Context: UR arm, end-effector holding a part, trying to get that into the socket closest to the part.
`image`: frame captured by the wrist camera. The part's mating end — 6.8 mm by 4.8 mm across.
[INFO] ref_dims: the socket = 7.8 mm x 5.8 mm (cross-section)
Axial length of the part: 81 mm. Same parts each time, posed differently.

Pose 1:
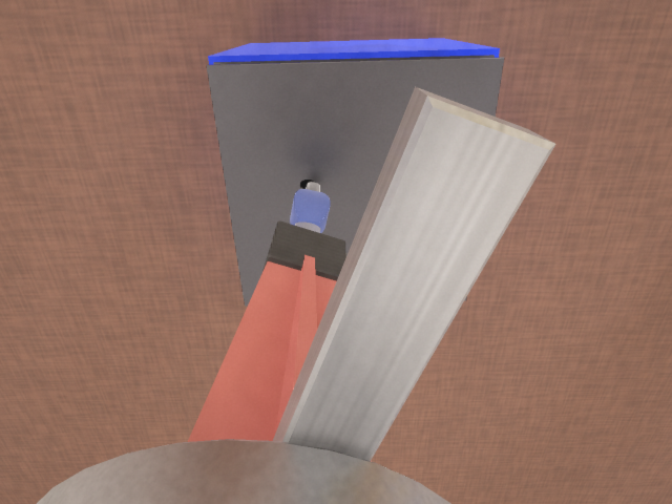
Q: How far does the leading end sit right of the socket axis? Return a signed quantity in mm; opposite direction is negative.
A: 3.0
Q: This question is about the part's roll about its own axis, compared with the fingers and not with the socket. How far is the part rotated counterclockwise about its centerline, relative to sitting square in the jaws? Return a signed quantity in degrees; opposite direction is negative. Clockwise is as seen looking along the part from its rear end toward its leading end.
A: 6.3
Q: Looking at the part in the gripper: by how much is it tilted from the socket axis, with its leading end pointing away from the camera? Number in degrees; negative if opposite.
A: 1.0
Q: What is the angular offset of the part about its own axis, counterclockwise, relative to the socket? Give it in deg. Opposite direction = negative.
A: -13.9
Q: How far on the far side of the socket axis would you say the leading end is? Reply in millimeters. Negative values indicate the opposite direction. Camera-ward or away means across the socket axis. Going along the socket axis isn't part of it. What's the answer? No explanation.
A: -1.6
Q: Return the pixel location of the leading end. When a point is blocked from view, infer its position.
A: x=313, y=186
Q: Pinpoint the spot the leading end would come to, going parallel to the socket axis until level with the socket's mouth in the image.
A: x=314, y=182

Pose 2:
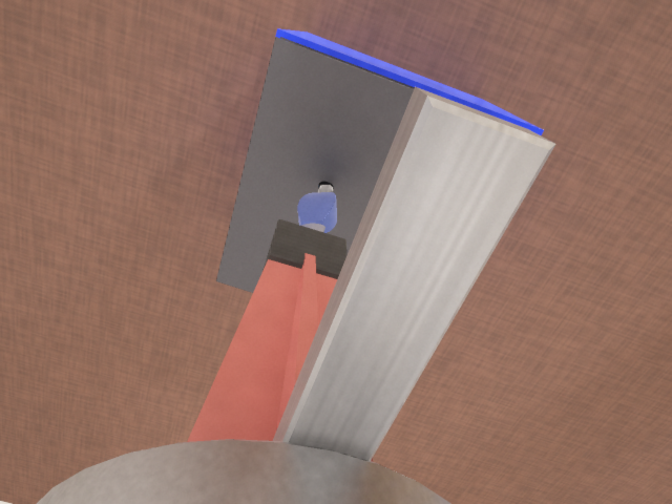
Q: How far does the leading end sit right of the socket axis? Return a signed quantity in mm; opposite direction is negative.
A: 0.3
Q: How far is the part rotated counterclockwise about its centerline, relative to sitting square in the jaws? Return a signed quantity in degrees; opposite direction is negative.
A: 22.1
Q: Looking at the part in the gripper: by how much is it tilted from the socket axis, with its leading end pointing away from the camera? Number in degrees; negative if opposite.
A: -0.5
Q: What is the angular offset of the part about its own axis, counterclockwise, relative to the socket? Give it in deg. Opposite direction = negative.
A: 22.2
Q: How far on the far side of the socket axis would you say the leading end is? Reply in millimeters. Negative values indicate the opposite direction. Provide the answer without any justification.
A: -0.2
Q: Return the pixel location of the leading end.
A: x=326, y=189
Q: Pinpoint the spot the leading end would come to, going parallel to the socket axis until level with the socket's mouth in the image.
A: x=326, y=187

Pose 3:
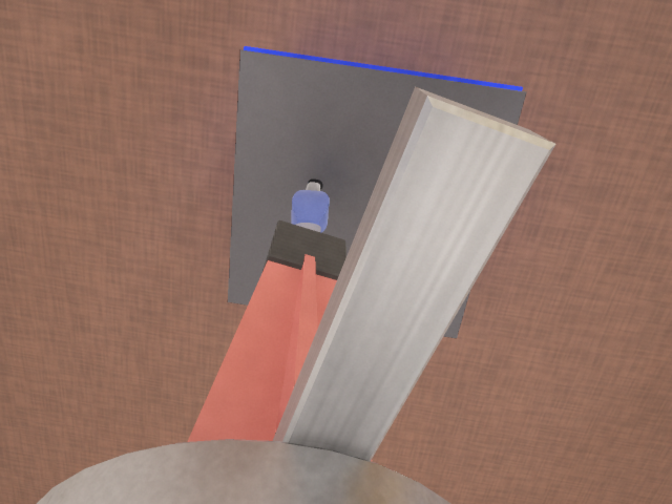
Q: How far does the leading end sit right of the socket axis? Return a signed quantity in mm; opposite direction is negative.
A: -0.2
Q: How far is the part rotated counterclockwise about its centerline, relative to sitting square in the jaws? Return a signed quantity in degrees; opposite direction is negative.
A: 13.9
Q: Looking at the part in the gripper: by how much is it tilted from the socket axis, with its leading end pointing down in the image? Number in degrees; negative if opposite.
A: -7.3
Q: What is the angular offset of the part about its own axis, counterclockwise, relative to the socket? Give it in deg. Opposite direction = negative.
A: 2.7
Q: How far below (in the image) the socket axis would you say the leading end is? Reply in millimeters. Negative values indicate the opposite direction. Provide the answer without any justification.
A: 0.0
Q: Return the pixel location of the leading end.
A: x=313, y=186
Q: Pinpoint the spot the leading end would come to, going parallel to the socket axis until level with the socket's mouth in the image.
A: x=314, y=184

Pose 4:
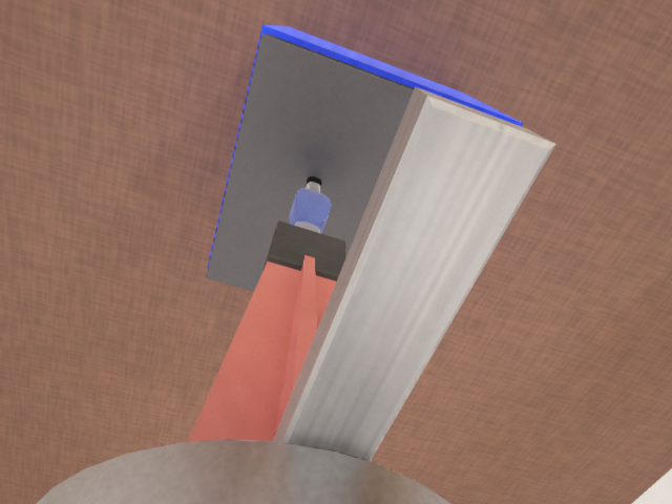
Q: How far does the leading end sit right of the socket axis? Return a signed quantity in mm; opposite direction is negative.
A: 0.0
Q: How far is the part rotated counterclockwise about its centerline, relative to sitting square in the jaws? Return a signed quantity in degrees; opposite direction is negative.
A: 0.0
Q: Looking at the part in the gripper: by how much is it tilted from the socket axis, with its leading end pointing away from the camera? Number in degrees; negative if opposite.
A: 0.0
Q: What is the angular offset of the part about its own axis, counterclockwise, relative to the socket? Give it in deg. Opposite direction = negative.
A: 0.0
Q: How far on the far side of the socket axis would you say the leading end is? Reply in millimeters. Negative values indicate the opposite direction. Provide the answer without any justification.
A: 0.0
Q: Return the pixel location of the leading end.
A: x=313, y=186
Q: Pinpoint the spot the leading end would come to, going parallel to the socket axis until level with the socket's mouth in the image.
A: x=314, y=182

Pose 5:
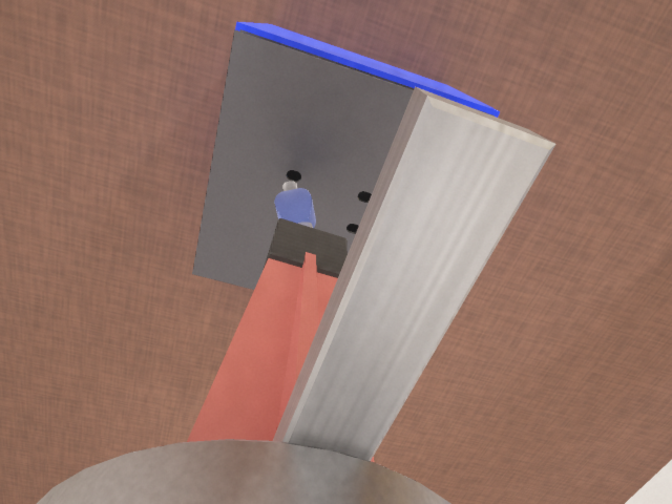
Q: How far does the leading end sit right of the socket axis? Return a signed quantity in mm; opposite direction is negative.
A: -0.6
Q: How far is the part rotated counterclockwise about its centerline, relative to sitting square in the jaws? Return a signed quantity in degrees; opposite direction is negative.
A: 27.6
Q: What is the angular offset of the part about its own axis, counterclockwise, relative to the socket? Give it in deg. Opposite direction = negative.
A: 26.1
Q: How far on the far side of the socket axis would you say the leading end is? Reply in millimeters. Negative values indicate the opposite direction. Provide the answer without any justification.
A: 1.3
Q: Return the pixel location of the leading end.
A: x=289, y=185
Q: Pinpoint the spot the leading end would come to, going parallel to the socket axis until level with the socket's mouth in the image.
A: x=292, y=178

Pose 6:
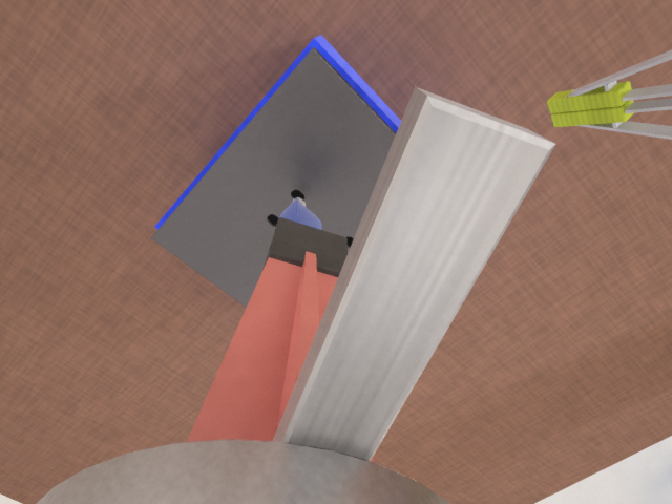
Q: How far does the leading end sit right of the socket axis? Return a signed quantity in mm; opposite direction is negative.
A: 1.5
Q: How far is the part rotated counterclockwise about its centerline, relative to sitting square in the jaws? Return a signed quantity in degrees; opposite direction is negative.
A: -25.6
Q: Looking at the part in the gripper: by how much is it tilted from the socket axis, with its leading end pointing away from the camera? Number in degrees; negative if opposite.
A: 7.7
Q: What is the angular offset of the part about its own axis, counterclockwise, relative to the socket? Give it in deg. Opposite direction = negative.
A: 0.0
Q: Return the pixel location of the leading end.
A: x=299, y=203
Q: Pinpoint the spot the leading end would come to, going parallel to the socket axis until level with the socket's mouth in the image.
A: x=300, y=196

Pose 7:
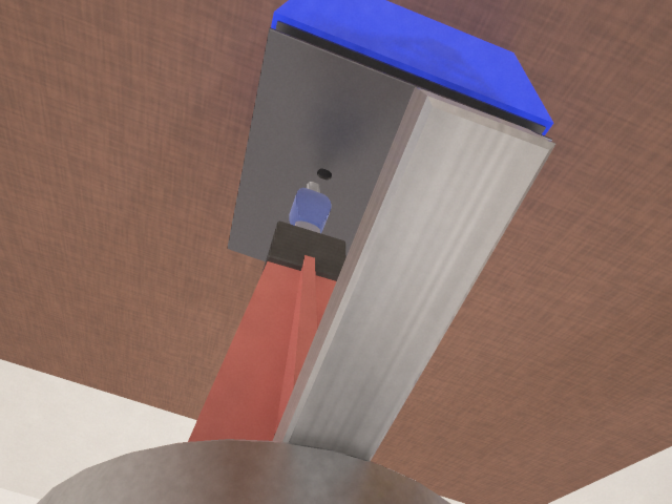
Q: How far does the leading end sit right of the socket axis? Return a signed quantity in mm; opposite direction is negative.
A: -3.0
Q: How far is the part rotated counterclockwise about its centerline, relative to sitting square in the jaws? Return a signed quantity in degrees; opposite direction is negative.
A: -1.8
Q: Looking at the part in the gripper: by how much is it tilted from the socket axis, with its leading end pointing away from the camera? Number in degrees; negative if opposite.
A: 14.7
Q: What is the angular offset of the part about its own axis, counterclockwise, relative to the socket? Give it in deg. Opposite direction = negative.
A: -1.8
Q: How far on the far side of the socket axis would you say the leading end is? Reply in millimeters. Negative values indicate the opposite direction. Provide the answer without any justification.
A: 1.6
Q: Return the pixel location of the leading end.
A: x=313, y=186
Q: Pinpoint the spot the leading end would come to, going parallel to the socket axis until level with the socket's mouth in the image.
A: x=318, y=174

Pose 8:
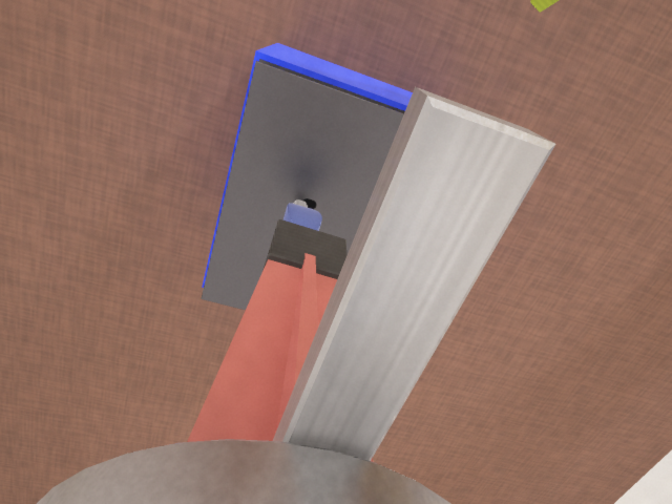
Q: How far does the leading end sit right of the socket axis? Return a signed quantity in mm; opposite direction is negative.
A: -4.4
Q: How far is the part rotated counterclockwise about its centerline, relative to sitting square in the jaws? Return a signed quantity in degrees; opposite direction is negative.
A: -0.1
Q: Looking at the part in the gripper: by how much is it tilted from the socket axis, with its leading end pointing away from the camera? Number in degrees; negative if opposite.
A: 7.6
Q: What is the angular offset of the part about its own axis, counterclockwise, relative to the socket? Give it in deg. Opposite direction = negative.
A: 0.0
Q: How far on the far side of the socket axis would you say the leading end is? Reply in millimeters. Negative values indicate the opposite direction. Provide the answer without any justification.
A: -1.0
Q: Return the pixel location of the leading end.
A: x=300, y=204
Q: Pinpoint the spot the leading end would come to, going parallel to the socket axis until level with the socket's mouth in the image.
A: x=300, y=201
